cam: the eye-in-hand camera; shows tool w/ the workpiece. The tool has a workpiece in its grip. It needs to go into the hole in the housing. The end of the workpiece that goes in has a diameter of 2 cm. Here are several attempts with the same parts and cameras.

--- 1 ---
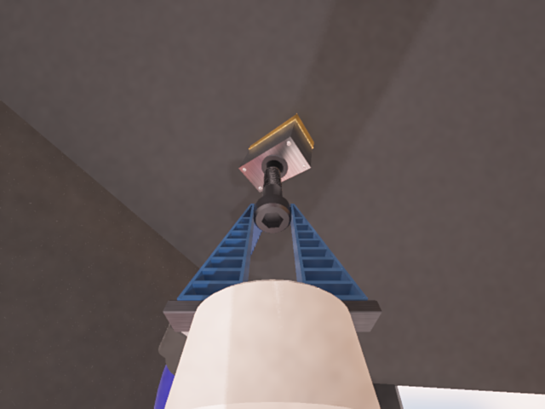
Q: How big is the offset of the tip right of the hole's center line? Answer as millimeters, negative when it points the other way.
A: 0.1
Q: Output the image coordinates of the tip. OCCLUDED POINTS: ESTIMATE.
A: [272, 174]
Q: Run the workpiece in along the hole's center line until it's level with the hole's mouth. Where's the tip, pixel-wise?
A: [274, 168]

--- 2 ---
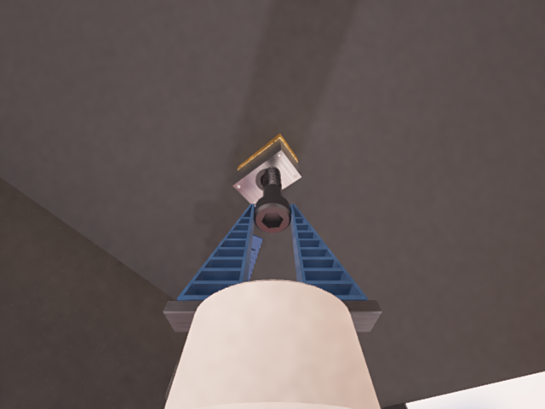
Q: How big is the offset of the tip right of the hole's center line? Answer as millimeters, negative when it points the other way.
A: 5.1
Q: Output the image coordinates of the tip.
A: [272, 174]
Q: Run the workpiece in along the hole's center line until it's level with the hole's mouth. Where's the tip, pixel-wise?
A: [272, 168]

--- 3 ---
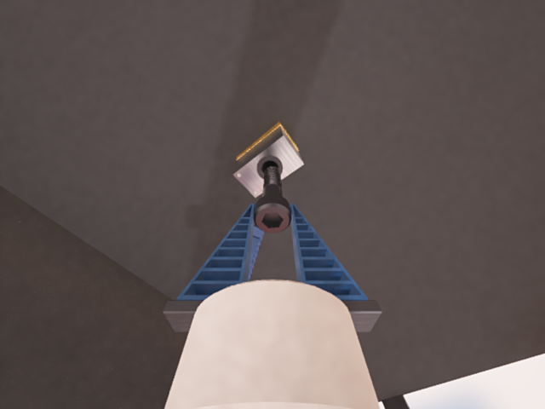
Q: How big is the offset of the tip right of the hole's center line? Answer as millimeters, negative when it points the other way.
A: 2.7
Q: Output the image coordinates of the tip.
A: [272, 174]
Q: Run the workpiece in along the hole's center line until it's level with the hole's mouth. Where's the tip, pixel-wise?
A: [271, 167]

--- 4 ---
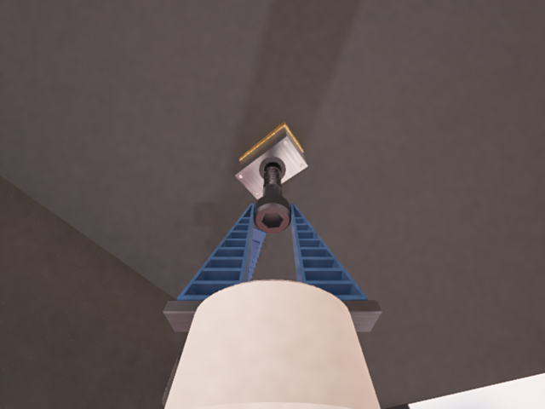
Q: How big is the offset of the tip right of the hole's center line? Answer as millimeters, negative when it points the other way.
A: 0.0
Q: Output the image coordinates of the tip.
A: [272, 174]
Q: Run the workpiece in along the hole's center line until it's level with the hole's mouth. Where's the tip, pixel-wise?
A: [272, 170]

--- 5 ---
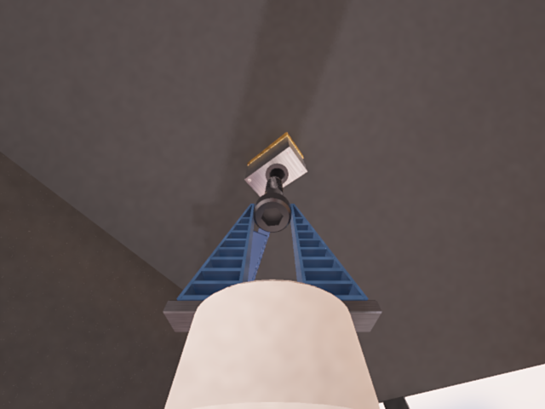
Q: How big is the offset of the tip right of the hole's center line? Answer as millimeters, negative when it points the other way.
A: -3.5
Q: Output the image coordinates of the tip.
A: [274, 184]
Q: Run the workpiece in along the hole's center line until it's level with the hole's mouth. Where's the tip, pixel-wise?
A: [274, 169]

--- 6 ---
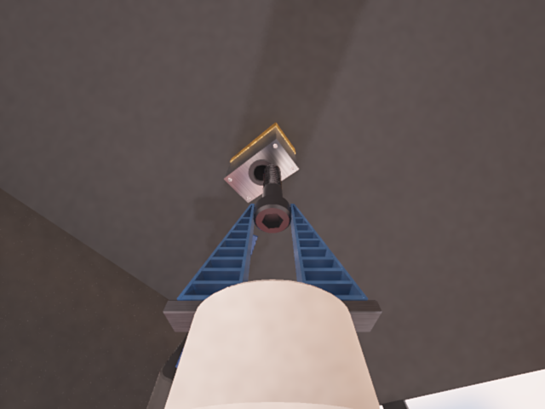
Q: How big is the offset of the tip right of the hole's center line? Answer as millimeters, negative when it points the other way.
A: 11.8
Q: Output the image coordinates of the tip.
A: [272, 171]
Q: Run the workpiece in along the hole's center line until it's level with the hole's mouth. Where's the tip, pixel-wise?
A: [272, 171]

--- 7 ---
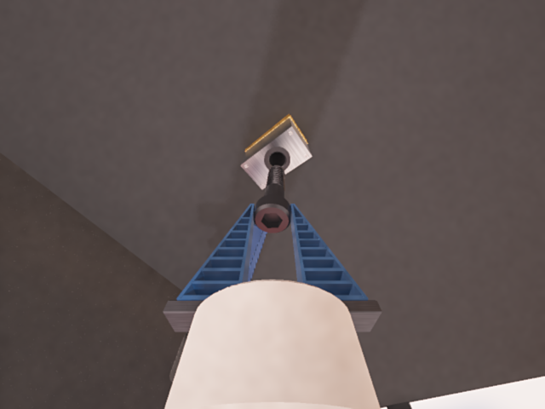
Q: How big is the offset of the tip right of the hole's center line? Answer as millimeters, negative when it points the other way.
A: -0.4
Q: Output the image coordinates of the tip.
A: [276, 172]
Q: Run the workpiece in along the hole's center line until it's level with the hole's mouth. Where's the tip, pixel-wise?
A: [276, 165]

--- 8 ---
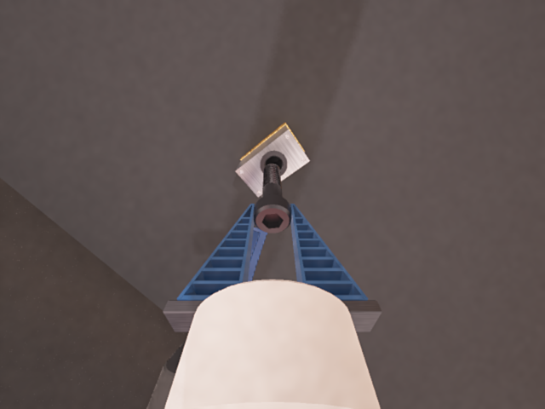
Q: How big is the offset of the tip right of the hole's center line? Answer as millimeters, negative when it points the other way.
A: -2.3
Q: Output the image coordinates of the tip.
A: [271, 171]
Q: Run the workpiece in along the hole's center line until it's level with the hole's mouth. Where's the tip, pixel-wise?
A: [271, 168]
